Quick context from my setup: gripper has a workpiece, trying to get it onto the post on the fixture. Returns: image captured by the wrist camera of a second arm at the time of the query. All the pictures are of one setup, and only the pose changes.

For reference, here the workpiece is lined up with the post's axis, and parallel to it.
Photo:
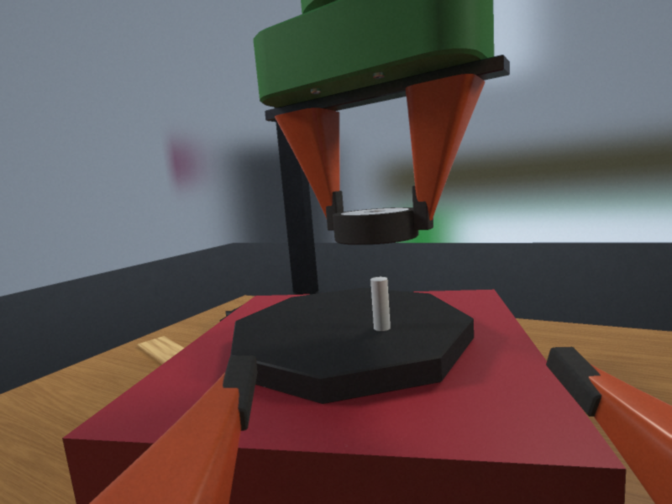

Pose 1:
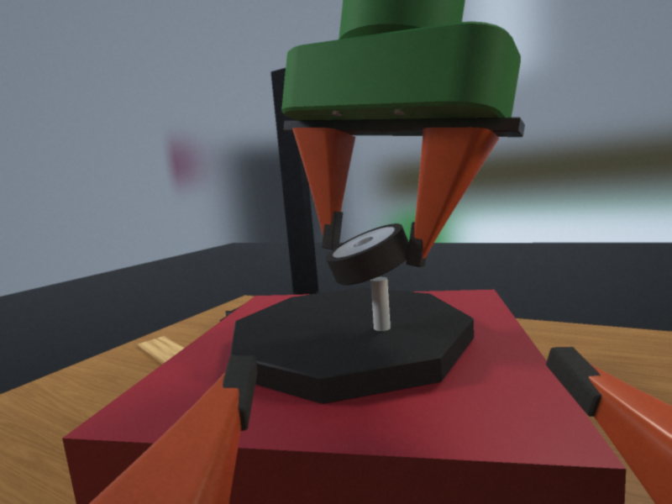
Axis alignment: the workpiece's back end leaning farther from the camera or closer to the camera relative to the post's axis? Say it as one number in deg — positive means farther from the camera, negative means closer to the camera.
-6
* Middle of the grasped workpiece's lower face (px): [373, 265]
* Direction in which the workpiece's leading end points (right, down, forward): [0.41, 0.89, 0.21]

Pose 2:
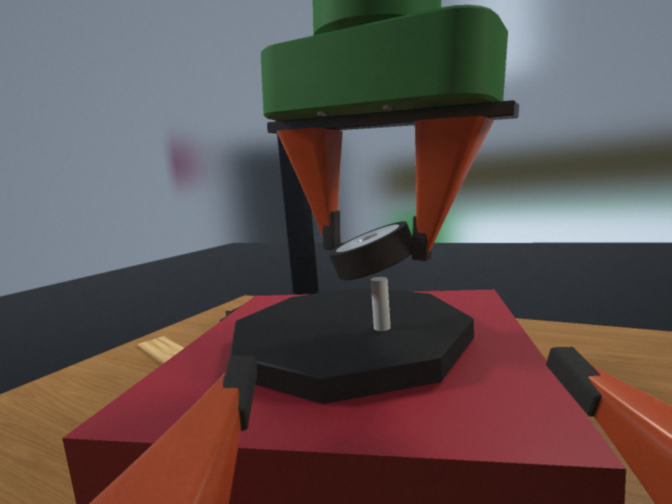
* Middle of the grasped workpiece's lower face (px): [377, 262]
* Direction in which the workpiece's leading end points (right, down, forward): [0.39, 0.91, 0.14]

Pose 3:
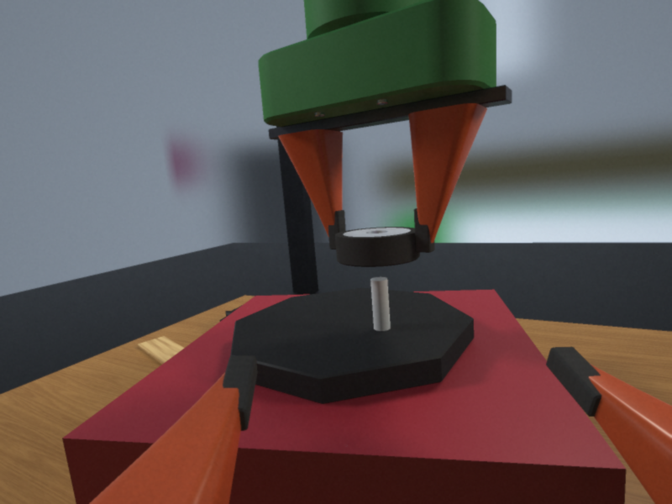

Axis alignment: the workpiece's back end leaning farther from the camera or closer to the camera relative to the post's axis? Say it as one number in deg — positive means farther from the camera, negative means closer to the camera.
0
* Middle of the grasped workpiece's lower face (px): [378, 258]
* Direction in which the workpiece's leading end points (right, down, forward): [0.07, 0.98, 0.17]
